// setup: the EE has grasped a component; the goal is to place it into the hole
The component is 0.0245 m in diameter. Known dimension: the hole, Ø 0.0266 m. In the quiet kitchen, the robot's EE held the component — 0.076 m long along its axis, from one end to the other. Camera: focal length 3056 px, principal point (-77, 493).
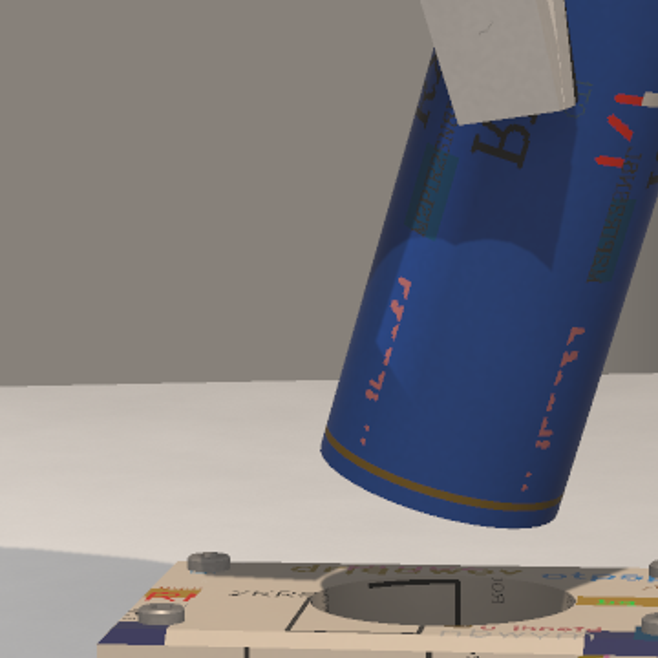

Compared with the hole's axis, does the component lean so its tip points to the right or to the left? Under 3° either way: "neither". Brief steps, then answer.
Tip at (438, 478)
30 mm back along its center line: (523, 195)
If it were straight, that would be at (436, 178)
The difference has a component of 85.8 px to the right
At about 10.37 px/mm, that's 85.8 / 10.37 = 8.3 mm
Its top leans asin(8.3 / 30) = 16° that way, so its tip points to the left
Answer: left

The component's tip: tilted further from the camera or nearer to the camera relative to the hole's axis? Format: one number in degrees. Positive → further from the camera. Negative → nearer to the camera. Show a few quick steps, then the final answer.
If it were straight, the component would be seen about 81° from end-on
It's seen about 73° from end-on
Its top leans 81 - 73 = 8° nearer to the camera, so its tip points further from the camera
Answer: 8
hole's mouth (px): (441, 599)
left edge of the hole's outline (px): (310, 599)
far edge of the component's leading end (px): (443, 443)
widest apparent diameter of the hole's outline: 265 px
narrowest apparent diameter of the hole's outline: 50 px
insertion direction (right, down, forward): [0.03, 0.99, 0.15]
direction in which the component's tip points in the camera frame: [-0.22, 0.91, 0.34]
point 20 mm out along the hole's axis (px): (440, 404)
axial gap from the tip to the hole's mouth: 12.6 mm
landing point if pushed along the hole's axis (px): (439, 601)
